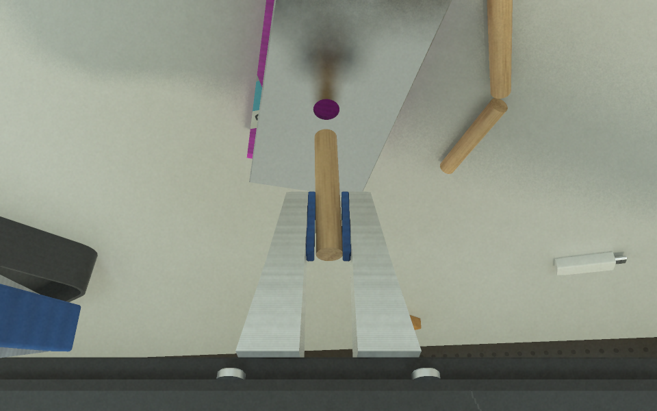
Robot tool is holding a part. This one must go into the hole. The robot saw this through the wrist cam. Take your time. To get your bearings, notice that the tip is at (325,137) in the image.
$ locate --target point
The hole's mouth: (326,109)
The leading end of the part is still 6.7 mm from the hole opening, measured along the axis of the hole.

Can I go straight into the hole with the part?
Not yet. Shift the part 5.1 mm toward the viewer. Then guide it straight in.
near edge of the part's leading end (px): (325,129)
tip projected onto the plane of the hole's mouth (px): (325,122)
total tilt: 2 degrees
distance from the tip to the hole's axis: 5.1 mm
